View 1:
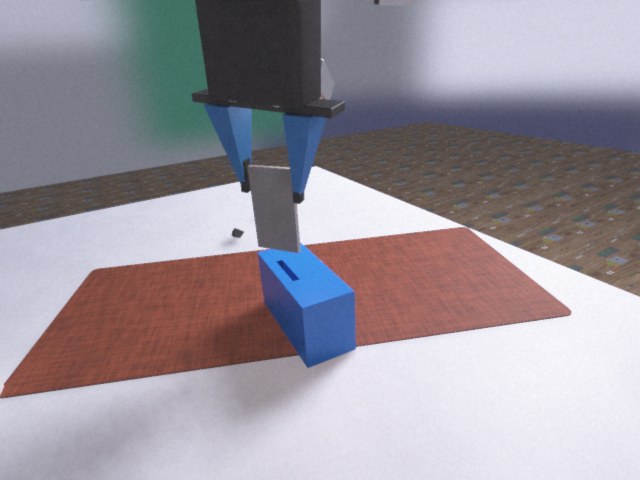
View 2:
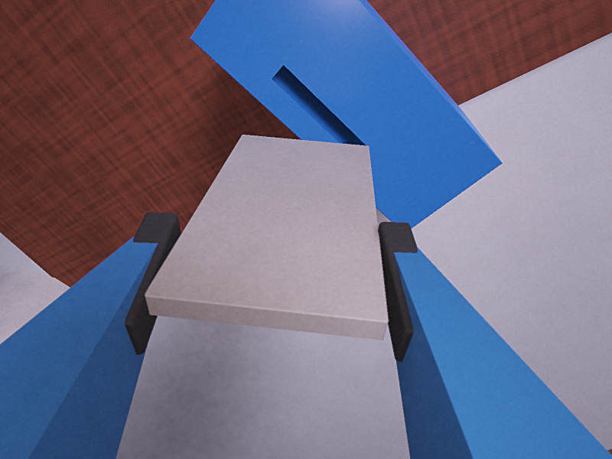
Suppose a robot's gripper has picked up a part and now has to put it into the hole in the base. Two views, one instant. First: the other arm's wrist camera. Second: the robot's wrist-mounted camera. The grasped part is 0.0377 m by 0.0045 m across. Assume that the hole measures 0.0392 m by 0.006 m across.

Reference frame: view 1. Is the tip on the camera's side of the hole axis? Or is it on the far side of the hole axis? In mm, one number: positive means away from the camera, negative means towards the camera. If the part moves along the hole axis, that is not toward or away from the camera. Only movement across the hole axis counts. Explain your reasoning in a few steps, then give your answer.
View 1: tip at (279, 249), hole at (287, 270)
View 2: tip at (304, 147), hole at (321, 114)
Let g be the gap along the axis, d the offset away from view 1's camera, and s the offset to the right in view 1
s ≈ -4.8 mm
In view 1 it looks 17.7 mm out along the axis: 0.87 g + 0.49 d = 17.7
In view 2 it looks 10.1 mm out along the axis: 0.31 g - 0.75 d - 0.58 s = 10.1
Solving: g = 21.0 mm, d = -1.1 mm
Answer: -1.1

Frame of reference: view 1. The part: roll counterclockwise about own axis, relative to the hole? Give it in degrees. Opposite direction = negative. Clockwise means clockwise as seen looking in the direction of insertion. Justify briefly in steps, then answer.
Across its tip, its midline runs from (259, 245) to (299, 252)
Matched to the hole, that would run from (271, 240) to (287, 258)
So it's rolled about 39° counterclockwise
Answer: 39

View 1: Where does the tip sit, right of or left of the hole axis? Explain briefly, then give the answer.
Tip at (279, 249), hole at (287, 270)
Gap along the axis ≈ 20.9 mm
Pushed straight in, it lands at (281, 271)
Its miss has a component of 5.8 px left
Scale that way ≈ 1.19 px/mm
Offset = 5.8 / 1.19 = 4.9 mm
Answer: left
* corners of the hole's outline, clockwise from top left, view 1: (275, 261), (282, 259), (299, 279), (293, 281)
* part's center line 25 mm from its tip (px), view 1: (276, 220)
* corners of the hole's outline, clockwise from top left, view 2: (283, 64), (367, 146), (355, 157), (271, 78)
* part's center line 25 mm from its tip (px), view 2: (295, 186)
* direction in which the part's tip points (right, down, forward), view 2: [0.09, -0.56, 0.82]
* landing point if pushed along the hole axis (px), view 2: (310, 123)
